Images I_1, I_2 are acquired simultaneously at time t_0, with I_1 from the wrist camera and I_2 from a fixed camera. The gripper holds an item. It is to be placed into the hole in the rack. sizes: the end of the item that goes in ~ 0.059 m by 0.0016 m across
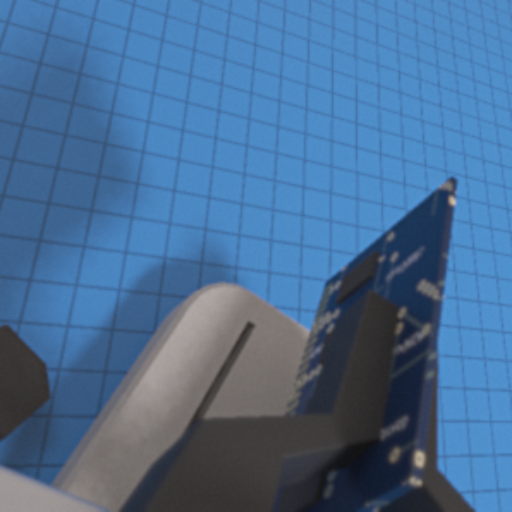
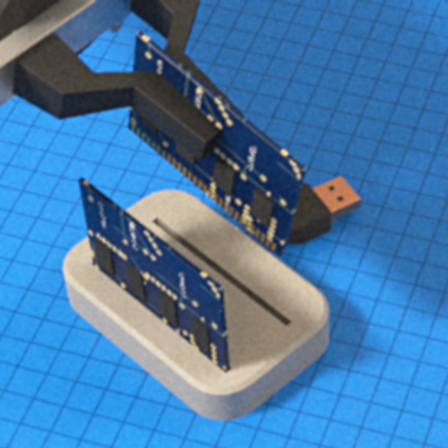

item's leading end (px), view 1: (290, 406)
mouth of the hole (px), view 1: (183, 441)
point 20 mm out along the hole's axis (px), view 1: (221, 424)
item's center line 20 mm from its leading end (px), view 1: (355, 359)
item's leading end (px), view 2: (204, 190)
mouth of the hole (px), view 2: (220, 270)
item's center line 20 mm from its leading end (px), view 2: (211, 149)
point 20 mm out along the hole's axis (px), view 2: (216, 225)
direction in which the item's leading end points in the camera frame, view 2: [-0.16, 0.47, 0.87]
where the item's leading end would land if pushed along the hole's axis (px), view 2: (213, 282)
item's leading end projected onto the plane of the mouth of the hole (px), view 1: (206, 443)

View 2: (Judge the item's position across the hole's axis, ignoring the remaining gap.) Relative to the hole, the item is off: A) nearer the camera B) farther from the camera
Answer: A

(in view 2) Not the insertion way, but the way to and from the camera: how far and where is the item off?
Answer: 5 mm too close to the camera

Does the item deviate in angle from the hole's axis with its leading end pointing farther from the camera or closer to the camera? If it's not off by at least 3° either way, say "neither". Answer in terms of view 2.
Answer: farther

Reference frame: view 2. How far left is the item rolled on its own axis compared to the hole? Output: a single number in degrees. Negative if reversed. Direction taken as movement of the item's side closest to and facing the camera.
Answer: -4

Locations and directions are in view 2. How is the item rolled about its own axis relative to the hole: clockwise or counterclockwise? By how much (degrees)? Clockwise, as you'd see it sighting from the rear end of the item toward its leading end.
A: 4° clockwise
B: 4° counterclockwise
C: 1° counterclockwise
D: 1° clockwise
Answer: B

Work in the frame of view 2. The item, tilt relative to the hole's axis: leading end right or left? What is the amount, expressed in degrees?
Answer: 8° left
